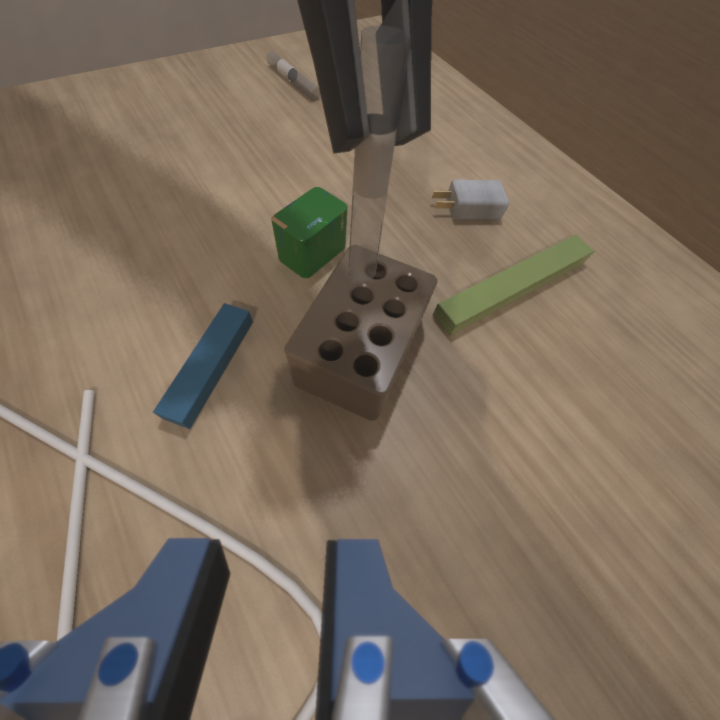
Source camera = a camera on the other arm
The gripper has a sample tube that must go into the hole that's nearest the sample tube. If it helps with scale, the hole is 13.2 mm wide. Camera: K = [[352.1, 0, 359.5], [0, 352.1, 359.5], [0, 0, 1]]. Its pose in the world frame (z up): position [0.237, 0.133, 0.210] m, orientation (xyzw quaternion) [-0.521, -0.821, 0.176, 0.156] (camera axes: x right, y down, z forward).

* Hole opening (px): (347, 320)
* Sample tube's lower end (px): (361, 272)
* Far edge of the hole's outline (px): (348, 310)
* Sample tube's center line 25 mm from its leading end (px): (366, 227)
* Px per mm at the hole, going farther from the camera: 1.5
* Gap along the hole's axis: 41 mm
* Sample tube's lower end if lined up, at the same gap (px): (351, 271)
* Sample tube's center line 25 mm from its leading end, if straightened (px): (366, 230)
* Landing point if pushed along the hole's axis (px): (356, 321)
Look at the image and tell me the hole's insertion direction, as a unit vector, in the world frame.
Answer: [0.00, 0.00, -1.00]
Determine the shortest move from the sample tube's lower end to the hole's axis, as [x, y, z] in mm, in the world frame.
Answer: [1.7, -4.7, 0.0]
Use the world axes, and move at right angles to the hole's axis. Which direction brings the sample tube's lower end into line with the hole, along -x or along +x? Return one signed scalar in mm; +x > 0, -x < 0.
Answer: 2
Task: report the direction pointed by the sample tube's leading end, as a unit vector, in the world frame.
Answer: [0.06, 0.03, -1.00]
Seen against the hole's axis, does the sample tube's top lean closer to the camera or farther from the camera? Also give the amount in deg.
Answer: 4 deg farther
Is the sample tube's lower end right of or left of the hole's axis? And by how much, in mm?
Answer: 5 mm right
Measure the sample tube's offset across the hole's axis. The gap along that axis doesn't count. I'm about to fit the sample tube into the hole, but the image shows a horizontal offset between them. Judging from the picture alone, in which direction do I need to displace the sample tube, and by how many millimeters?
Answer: Left, 5 mm.
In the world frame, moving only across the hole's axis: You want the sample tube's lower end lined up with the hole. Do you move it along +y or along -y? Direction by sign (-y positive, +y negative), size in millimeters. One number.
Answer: 5
